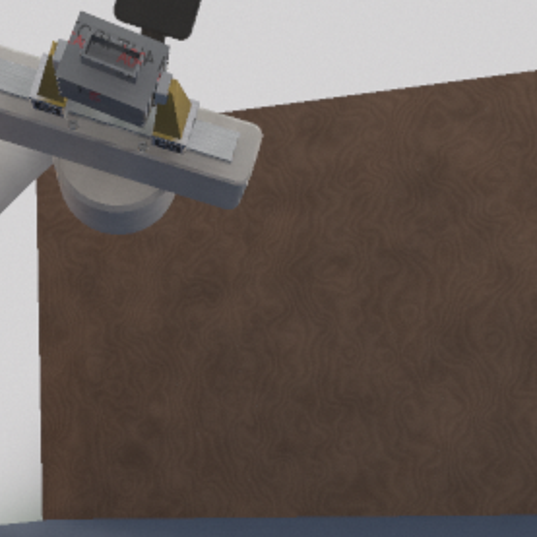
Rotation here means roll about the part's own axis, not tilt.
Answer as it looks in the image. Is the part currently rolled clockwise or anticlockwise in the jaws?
clockwise
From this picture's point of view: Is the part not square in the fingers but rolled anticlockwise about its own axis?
no
